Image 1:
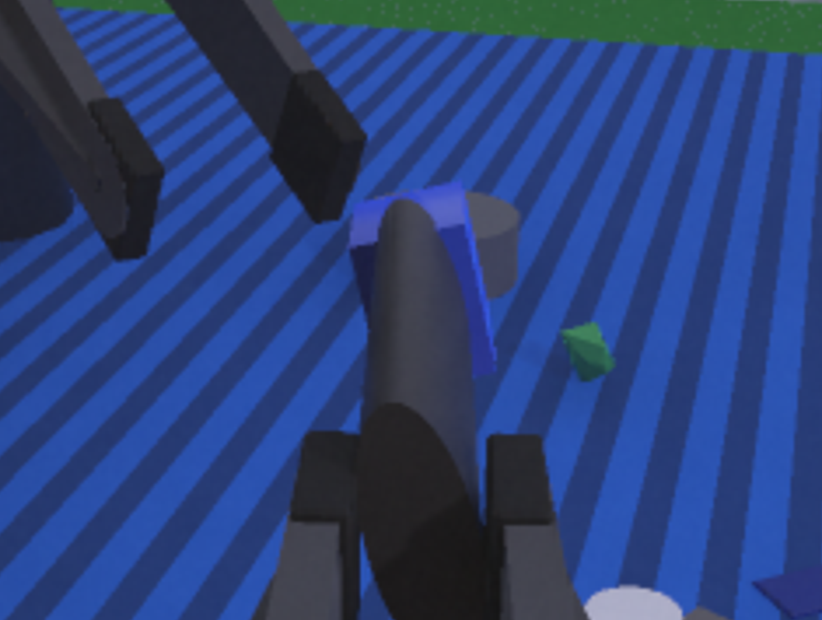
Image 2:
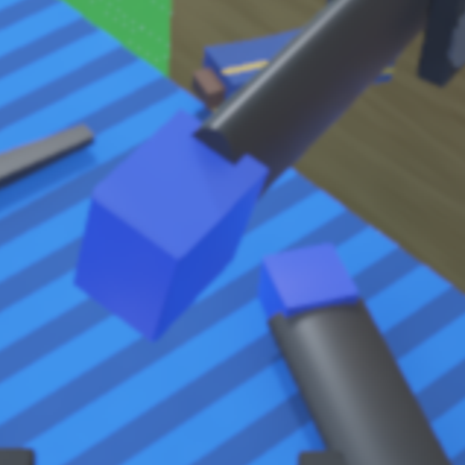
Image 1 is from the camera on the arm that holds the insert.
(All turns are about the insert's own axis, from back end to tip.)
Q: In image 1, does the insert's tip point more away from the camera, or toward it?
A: Away
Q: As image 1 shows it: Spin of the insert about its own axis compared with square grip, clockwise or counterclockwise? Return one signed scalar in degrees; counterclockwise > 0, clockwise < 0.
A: 13
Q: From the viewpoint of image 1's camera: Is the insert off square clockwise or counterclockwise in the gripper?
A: Counterclockwise
